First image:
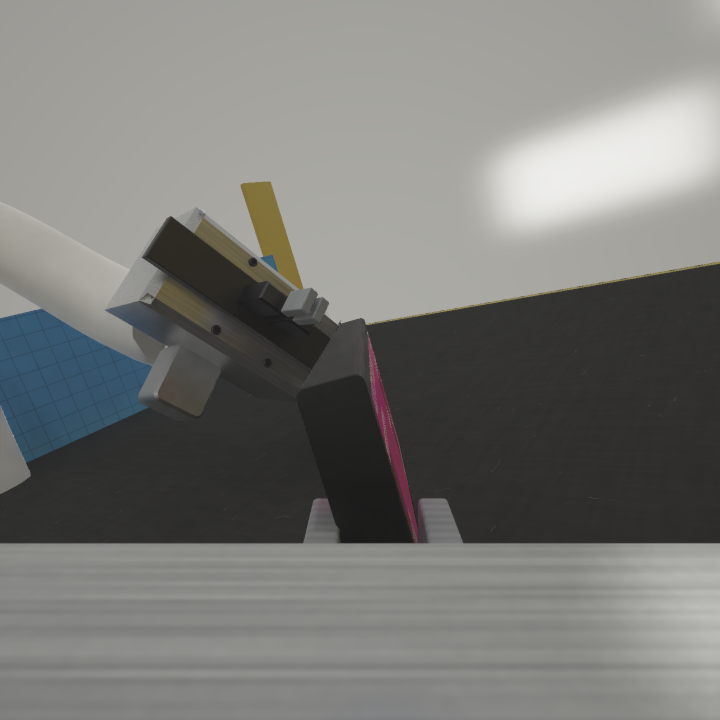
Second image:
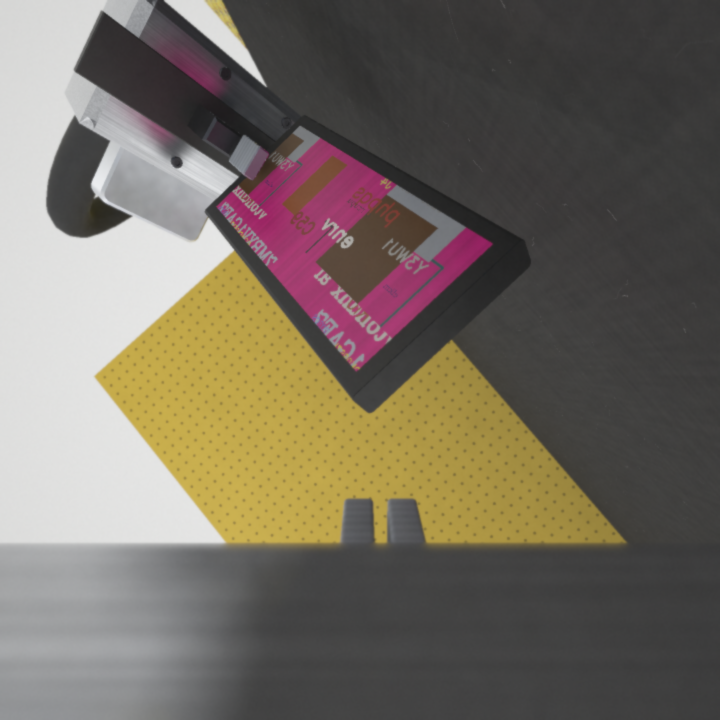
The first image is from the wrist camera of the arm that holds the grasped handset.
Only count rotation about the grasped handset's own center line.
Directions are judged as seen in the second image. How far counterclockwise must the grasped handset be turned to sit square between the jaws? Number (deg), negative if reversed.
16

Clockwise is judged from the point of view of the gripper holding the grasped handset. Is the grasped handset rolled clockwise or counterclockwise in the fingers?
counterclockwise

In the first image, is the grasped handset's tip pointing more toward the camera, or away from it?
away

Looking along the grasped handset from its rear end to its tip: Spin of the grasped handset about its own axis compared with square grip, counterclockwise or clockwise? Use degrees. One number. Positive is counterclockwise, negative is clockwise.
16
